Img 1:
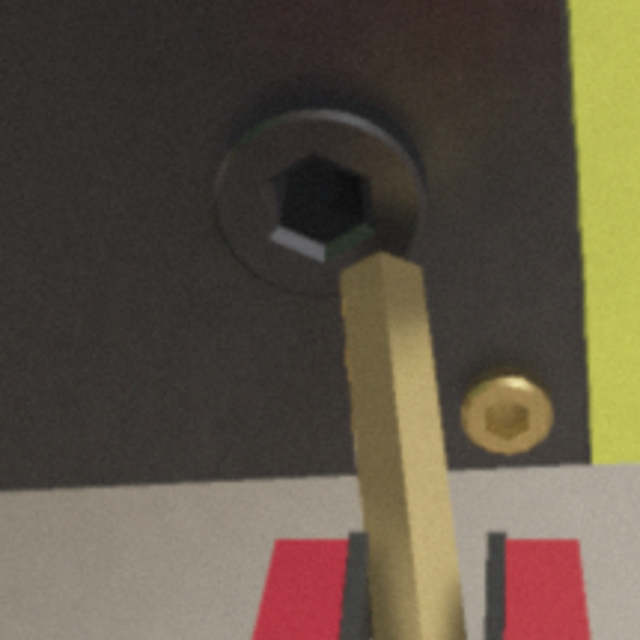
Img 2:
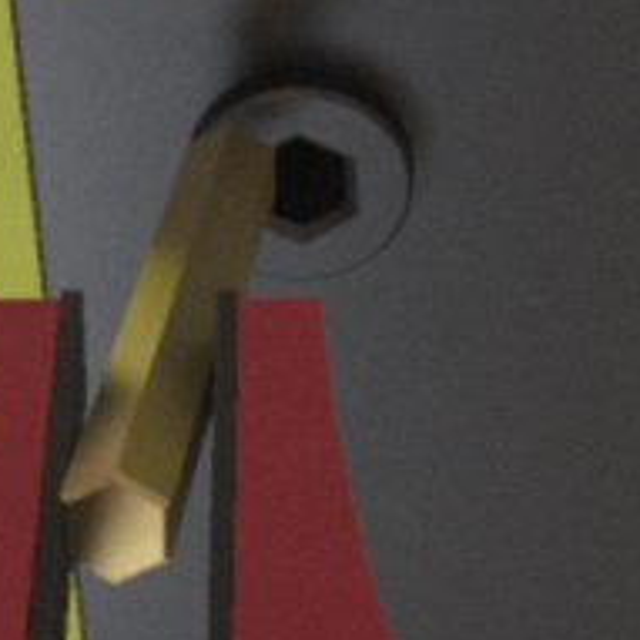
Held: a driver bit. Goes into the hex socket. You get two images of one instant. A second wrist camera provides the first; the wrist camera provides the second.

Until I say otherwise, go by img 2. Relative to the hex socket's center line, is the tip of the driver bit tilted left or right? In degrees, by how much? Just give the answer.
Right, 6°
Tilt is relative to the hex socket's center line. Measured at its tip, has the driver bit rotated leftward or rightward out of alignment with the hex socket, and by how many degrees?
Rightward, 6°
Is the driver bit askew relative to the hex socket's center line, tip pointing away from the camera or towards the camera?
Away
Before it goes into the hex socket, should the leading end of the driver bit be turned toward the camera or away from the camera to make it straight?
toward
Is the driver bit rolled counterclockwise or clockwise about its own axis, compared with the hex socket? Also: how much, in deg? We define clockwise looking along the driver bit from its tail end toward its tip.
Clockwise, 3°
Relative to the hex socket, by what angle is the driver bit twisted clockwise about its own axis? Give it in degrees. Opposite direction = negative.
3
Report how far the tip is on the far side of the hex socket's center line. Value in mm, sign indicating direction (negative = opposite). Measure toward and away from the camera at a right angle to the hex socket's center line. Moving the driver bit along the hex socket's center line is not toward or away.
-3.6
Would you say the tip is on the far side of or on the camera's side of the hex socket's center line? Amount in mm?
Camera's side, 3.6 mm
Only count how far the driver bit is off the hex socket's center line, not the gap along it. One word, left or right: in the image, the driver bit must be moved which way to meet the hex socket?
right
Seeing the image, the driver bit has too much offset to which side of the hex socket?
The left
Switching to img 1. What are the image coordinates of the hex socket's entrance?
(319, 208)
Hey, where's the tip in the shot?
(380, 283)
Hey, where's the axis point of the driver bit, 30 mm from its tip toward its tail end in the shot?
(419, 638)
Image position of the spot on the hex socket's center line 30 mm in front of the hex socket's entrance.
(281, 475)
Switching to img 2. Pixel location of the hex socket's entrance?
(300, 189)
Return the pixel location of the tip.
(231, 167)
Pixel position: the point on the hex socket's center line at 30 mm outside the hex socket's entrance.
(304, 516)
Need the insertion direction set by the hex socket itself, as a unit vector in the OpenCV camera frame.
[0.00, -0.49, 0.87]
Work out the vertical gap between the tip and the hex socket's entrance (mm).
3.2 mm
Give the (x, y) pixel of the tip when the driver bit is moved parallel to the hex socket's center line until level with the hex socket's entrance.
(232, 137)
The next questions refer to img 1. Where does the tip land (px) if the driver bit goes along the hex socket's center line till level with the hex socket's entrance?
(383, 258)
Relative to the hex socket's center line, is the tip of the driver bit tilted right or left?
Left
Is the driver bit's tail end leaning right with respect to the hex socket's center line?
Yes
